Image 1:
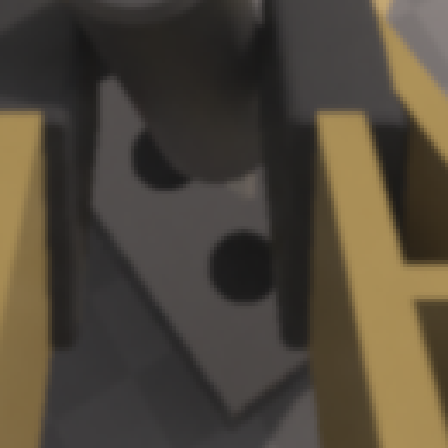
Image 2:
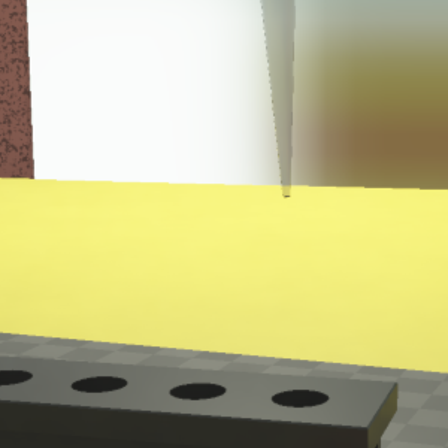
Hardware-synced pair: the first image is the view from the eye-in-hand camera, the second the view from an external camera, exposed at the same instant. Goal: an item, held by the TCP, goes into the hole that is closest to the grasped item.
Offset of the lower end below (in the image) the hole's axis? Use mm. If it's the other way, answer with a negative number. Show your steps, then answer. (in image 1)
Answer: Lower end at [246, 194], hole at [244, 267]
Gap along the axis ≈ 44.0 mm
Pushed straight in, it lands at [242, 244]
Its miss has a component of 22.9 px toward the top of the picture
Scale that way ≈ 5.92 px/mm
Offset = 22.9 / 5.92 = 3.9 mm
Final answer: -3.9
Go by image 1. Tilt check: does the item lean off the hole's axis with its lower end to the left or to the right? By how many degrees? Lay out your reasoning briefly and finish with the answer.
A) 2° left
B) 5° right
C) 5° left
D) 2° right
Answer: Lower end at [246, 194]
50 mm back along its center line: [219, 127]
If it were straight, that would be at [253, 109]
The difference has a component of 34.5 px to the left
At about 8.69 px/mm, that's 34.5 / 8.69 = 4.0 mm
Its top leans asin(4.0 / 50) = 5° that way, so its lower end points to the right
Final answer: B
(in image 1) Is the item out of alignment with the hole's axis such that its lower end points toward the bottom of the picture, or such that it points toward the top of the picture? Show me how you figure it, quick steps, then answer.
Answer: Lower end at [246, 194]
50 mm back along its center line: [219, 127]
If it were straight, that would be at [253, 109]
The difference has a component of 17.0 px toward the bottom of the picture
At about 8.55 px/mm, that's 17.0 / 8.55 = 2.0 mm
Its top leans asin(2.0 / 50) = 2° that way, so its lower end points toward the top of the picture
Final answer: up
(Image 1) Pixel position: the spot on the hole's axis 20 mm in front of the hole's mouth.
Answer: [246, 247]
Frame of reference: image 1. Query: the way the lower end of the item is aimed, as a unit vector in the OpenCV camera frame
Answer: [0.10, 0.30, 0.95]
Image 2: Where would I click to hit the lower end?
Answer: [286, 196]
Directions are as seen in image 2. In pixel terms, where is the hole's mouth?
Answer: [300, 398]
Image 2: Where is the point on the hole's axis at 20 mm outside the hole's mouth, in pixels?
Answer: [299, 308]
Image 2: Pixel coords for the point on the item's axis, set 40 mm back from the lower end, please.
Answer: [278, 6]
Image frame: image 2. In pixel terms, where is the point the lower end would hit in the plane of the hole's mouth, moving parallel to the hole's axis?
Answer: [288, 394]
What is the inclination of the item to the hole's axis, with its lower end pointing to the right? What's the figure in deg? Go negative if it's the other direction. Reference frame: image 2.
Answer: 2
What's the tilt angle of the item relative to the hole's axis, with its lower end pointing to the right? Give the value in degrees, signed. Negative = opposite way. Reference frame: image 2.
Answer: 2
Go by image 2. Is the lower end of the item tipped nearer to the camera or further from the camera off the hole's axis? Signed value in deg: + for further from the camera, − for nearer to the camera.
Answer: 5
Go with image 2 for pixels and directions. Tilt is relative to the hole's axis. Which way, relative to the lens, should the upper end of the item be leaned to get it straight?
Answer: Away from the lens
